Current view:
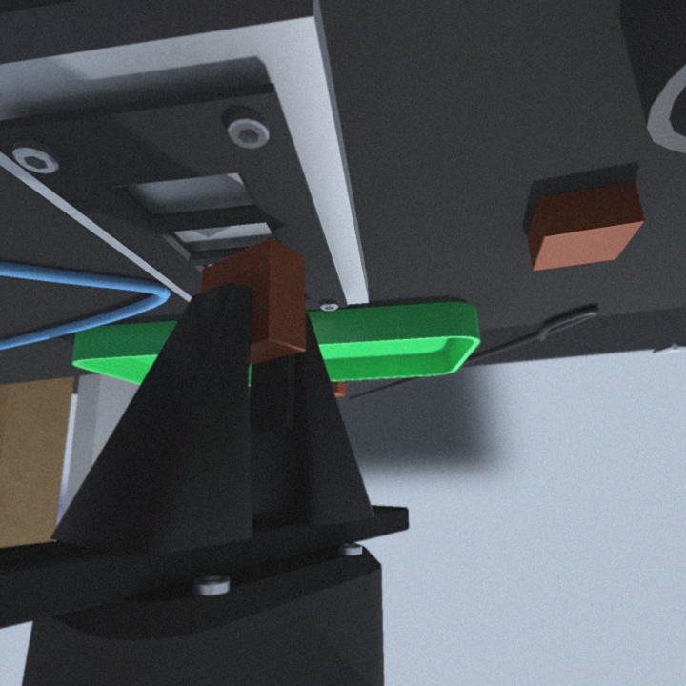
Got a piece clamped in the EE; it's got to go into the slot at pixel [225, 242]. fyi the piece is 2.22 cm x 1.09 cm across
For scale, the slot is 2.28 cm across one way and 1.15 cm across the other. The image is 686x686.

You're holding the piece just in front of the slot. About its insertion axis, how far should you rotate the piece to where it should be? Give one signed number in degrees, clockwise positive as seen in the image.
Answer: +28.9°
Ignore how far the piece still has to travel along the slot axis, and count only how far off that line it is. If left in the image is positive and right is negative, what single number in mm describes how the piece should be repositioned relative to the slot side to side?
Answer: +6.2 mm
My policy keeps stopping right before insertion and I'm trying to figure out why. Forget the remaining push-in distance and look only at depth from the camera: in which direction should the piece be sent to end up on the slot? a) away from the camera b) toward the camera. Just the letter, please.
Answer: a
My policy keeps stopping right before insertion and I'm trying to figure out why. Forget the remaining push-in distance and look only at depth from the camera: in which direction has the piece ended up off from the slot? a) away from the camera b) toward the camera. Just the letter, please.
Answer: b
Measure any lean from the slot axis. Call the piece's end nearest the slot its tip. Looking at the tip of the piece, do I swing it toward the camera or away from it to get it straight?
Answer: Toward
